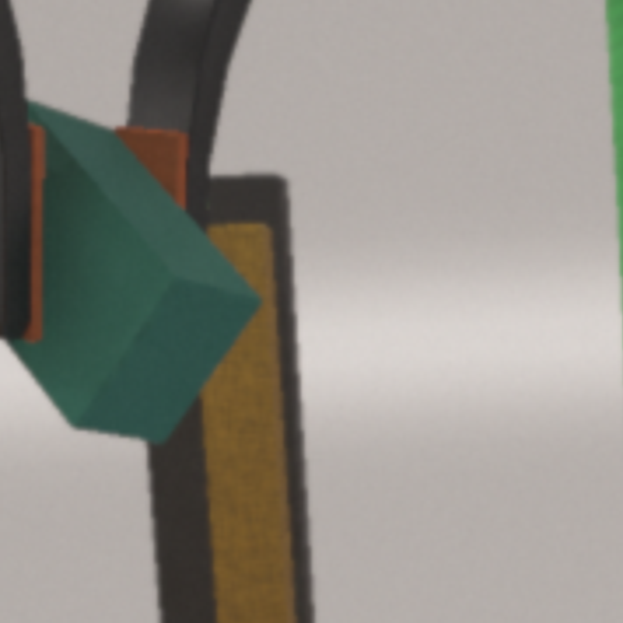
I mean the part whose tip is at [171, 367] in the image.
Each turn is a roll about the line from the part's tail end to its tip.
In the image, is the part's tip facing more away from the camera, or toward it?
Toward
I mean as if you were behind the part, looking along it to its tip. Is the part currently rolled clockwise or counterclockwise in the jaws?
Counterclockwise
